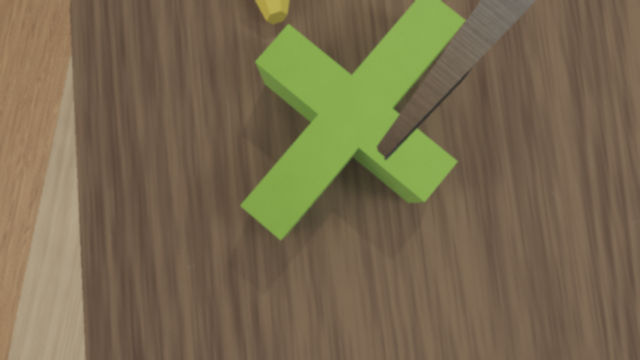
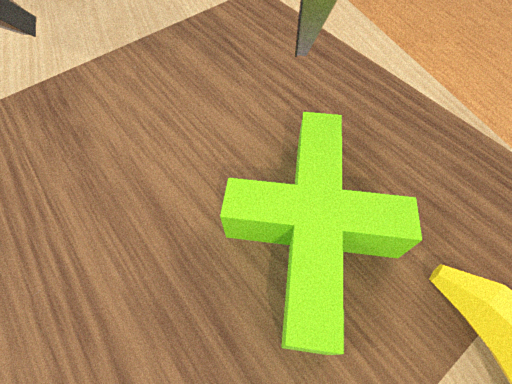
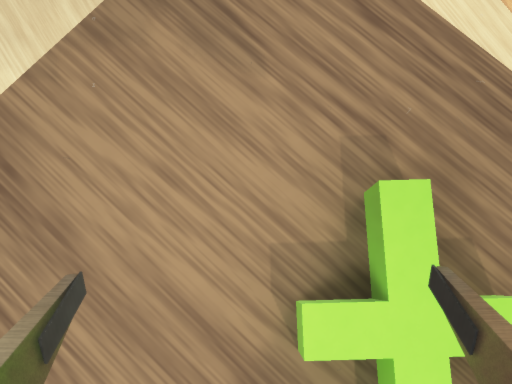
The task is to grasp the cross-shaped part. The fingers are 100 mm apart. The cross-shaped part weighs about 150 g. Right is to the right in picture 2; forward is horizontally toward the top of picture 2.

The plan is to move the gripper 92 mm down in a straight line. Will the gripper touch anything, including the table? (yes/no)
yes
